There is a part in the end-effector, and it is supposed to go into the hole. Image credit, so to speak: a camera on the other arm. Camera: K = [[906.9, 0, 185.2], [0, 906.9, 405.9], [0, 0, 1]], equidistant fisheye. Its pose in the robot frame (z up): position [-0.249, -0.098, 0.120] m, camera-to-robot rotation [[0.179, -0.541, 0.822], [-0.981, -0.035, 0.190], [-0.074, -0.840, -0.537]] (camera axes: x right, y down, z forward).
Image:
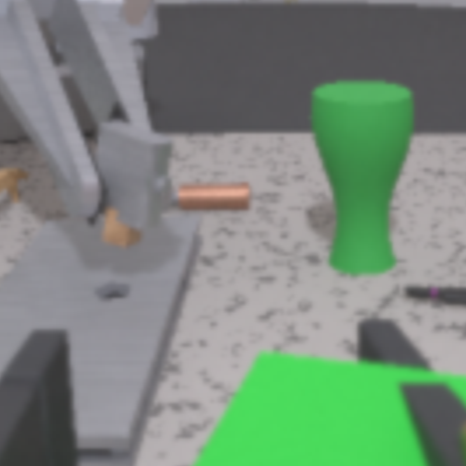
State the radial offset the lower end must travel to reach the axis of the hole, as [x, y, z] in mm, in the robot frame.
[-5.1, 2.4, 0.0]

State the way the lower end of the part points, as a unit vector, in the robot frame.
[-0.05, 0.24, -0.97]

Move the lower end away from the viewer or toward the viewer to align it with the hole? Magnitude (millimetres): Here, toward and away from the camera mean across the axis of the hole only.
Can't tell exactly from this view: probably between 11.0 mm toward and 0.0 mm. A closer look or another angle would help.

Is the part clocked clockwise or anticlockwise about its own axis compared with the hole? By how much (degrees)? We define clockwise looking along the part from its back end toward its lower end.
Can't tell exactly from this view: probably between 31° clockwise and 10° anticlockwise. I'd look again from closer, or from another side.

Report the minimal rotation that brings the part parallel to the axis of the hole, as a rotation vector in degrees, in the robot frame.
[-14, -3, 0]

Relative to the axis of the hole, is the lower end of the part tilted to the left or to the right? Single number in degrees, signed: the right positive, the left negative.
-14

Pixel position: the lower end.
[120, 239]

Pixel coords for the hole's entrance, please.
[112, 291]

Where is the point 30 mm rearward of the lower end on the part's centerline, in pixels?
[135, 139]

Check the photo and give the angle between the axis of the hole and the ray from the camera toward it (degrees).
65°

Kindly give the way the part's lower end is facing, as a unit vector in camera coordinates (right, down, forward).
[-0.17, 0.83, 0.53]

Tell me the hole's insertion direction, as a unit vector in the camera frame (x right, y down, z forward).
[0.07, 0.84, 0.54]

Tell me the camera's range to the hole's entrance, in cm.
26.2 cm

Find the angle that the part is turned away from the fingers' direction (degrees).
66°

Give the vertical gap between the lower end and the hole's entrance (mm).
14.0 mm

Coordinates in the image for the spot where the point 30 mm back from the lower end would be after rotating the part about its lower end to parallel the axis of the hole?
[108, 139]

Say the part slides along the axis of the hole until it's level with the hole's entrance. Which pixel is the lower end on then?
[125, 283]
